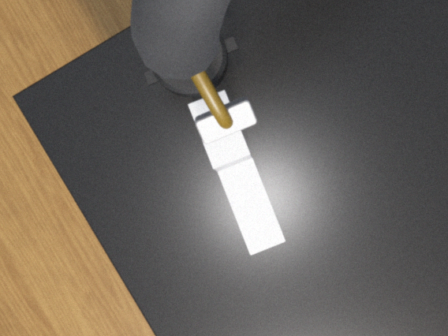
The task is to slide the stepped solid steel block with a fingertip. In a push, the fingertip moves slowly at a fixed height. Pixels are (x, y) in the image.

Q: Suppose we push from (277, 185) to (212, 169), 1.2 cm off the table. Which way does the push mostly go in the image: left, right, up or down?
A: left

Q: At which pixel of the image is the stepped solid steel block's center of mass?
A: (228, 150)

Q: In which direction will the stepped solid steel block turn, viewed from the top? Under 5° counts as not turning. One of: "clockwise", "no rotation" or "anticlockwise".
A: clockwise
